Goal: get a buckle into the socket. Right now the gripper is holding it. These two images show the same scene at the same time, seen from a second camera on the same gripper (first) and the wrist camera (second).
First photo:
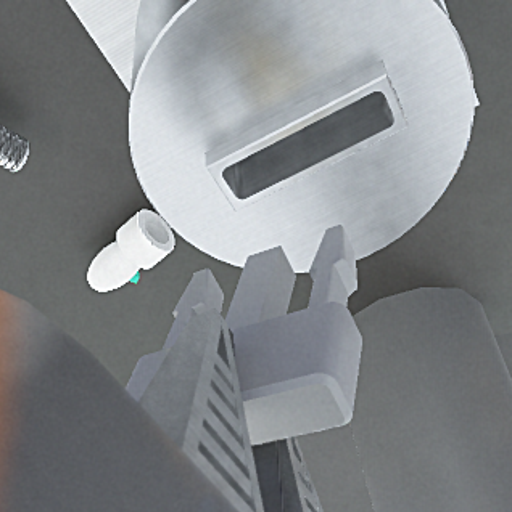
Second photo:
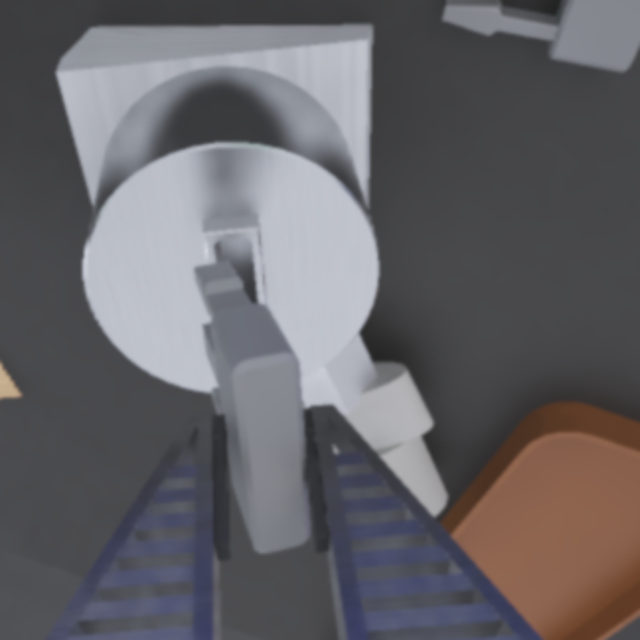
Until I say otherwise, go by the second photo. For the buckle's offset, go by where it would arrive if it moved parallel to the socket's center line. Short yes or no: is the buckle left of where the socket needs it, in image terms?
Yes
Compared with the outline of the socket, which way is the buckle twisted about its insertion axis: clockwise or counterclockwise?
It's twisted clockwise.
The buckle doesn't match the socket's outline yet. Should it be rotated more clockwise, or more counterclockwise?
It should be rotated more counterclockwise.
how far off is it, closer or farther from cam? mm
closer, 11.4 mm
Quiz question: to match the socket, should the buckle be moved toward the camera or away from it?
Away from it
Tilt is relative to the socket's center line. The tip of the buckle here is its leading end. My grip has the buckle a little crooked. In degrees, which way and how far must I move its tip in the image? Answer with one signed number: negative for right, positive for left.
-11°
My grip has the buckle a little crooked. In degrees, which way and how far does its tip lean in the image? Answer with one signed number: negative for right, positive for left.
11°
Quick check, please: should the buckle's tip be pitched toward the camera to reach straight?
Yes
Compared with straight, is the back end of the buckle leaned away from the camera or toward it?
Toward the camera
